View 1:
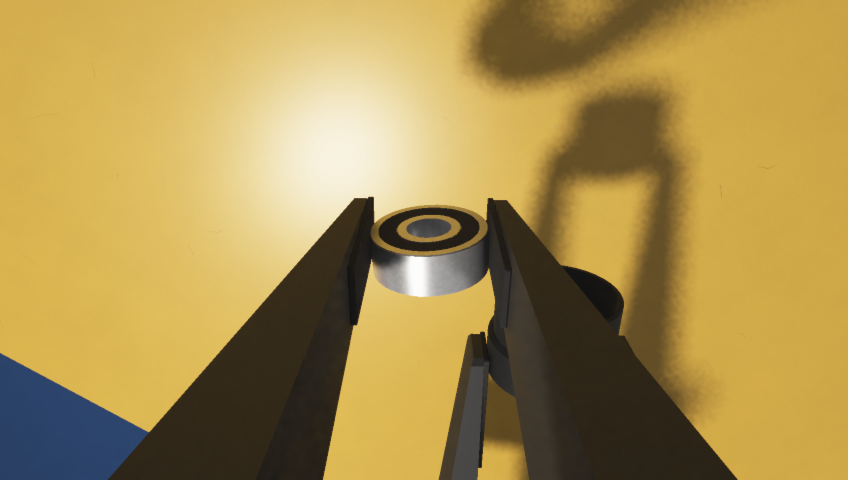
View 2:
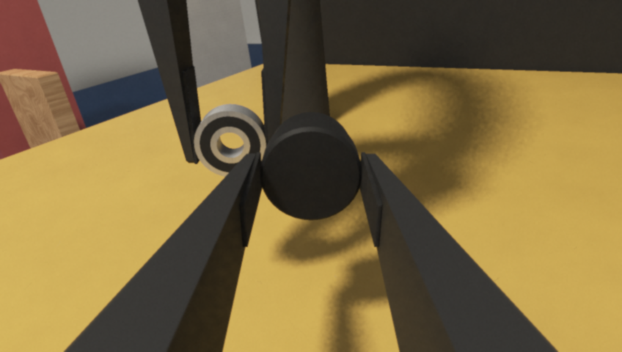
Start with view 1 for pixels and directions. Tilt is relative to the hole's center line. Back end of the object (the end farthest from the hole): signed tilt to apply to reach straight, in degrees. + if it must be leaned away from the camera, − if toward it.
2°
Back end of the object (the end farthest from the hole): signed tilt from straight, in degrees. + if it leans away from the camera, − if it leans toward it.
-2°
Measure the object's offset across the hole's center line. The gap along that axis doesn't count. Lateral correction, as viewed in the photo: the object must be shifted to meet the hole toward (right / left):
Right
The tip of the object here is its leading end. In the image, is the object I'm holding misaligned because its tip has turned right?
Yes
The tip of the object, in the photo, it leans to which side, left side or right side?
right
